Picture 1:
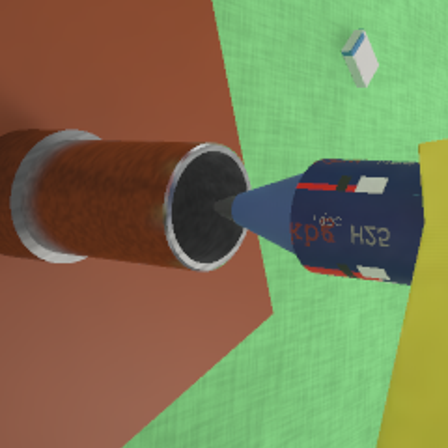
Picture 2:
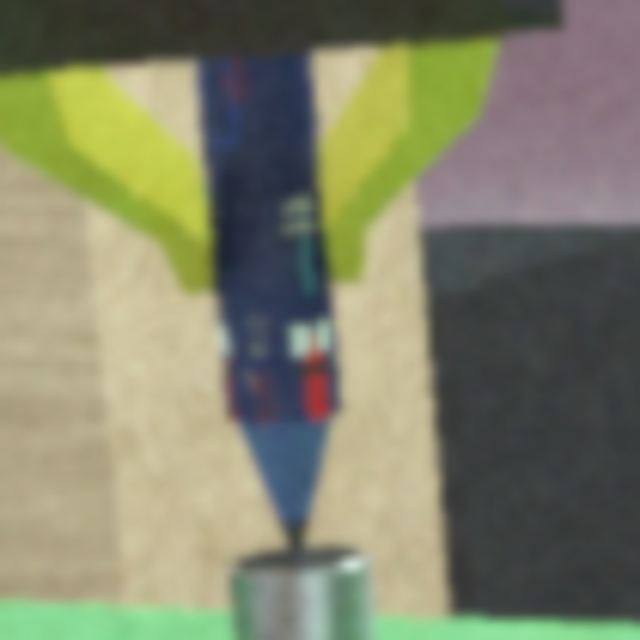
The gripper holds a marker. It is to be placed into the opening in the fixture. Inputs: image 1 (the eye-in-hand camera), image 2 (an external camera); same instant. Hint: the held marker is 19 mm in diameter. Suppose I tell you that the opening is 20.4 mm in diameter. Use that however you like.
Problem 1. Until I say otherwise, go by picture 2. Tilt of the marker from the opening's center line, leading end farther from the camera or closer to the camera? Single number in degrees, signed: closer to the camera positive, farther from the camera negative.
-0.5
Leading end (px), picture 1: (217, 206)
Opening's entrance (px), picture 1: (212, 206)
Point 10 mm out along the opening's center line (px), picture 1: (256, 210)
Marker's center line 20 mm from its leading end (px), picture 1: (308, 214)
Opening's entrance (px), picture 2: (298, 558)
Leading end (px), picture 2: (297, 552)
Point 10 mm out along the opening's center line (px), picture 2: (293, 498)
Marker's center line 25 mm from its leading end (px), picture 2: (283, 401)
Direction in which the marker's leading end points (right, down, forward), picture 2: [0.07, 0.96, 0.26]
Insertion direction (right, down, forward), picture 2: [0.07, 0.97, 0.25]
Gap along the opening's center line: 1.1 mm
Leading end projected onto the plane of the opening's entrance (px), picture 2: (297, 558)
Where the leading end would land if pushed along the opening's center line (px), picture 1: (212, 206)
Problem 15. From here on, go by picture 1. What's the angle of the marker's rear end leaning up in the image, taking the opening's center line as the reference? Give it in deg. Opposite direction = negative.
-0.3
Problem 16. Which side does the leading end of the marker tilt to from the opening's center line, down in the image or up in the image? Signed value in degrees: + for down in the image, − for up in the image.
-0.3
